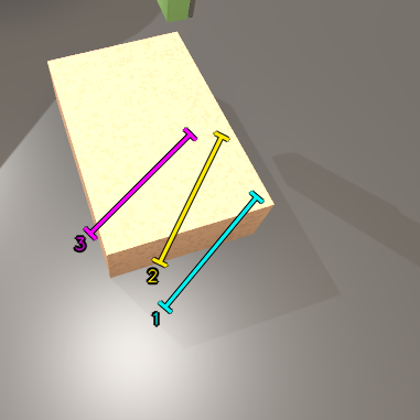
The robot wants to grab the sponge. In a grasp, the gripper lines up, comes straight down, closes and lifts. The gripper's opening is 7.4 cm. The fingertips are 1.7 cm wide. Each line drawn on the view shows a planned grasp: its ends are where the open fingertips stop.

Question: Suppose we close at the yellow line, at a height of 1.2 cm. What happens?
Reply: A finger hits the sponge on the way in.
